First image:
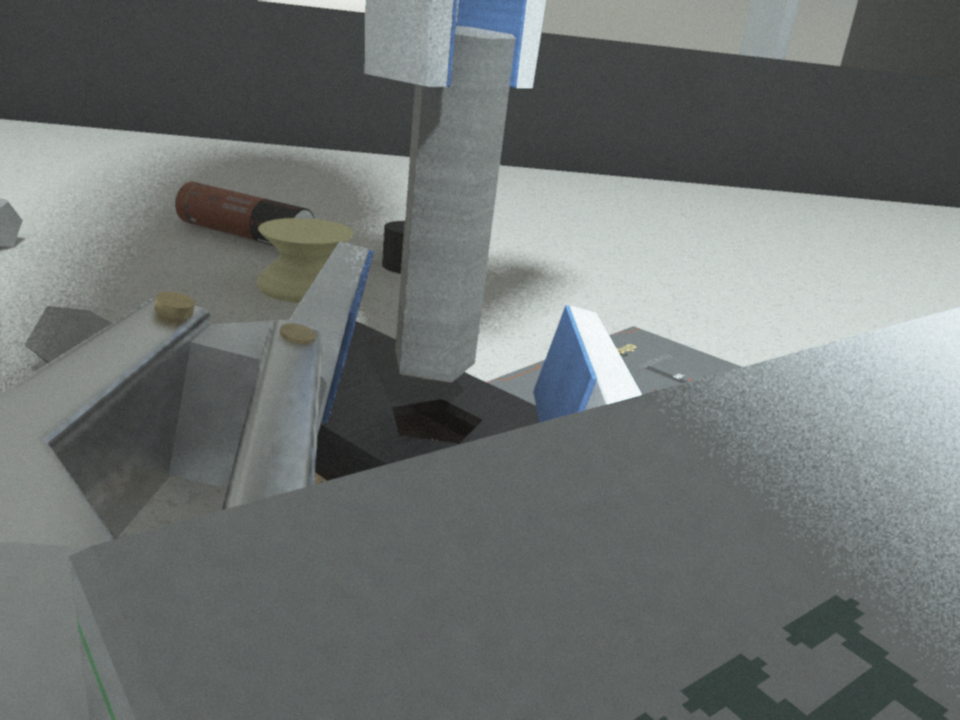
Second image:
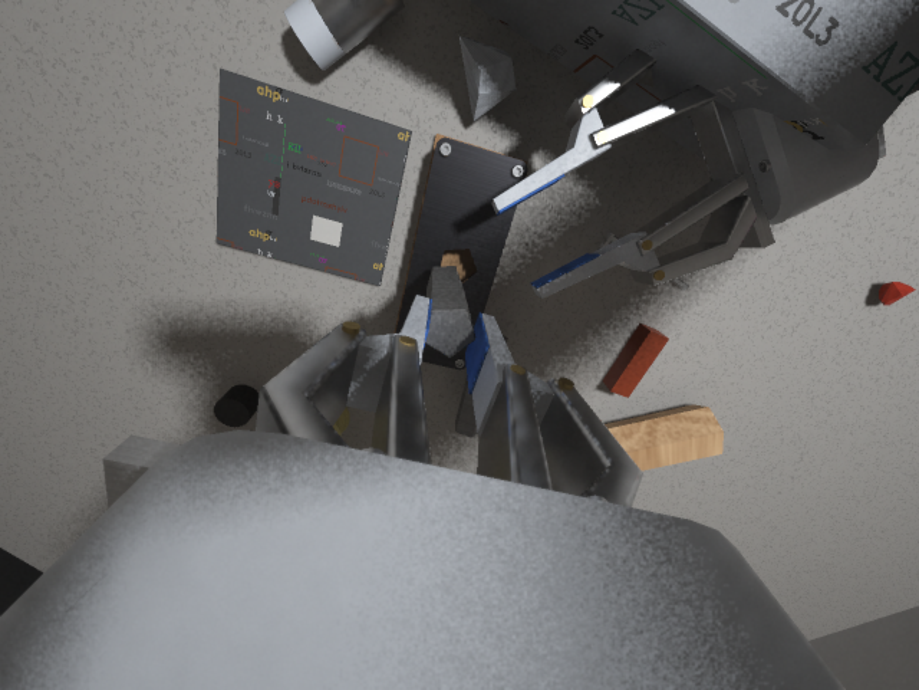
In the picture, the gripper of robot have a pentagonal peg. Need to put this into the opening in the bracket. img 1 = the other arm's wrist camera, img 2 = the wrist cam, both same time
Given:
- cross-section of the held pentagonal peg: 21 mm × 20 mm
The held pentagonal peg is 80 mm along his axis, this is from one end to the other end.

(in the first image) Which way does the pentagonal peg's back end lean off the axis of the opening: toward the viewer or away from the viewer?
toward
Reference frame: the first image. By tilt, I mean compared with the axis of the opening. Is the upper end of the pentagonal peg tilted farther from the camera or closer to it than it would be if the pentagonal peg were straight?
closer
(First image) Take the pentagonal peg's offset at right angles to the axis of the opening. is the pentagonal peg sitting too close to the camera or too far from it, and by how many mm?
too far from the camera, 9.9 mm
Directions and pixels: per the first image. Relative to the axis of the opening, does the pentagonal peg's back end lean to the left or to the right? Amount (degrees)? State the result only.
0 degrees
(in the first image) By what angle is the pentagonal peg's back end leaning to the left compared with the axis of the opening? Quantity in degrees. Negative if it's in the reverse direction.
0
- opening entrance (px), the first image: [435, 420]
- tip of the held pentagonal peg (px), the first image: [432, 365]
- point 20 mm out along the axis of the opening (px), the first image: [442, 346]
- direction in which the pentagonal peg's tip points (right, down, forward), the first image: [-0.11, 0.90, 0.43]
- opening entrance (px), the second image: [457, 266]
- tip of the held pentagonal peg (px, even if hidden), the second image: [444, 281]
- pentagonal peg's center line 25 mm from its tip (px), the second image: [445, 293]
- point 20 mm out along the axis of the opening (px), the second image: [458, 274]
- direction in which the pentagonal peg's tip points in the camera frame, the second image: [-0.06, -0.40, 0.92]
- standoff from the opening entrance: 10.5 mm
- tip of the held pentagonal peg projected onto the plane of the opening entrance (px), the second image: [444, 277]
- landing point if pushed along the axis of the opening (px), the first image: [428, 401]
